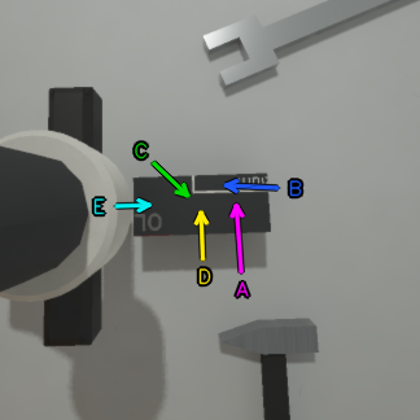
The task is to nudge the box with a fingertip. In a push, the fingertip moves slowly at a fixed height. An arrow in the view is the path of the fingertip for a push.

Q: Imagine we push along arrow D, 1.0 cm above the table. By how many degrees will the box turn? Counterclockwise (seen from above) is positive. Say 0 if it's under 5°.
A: 0
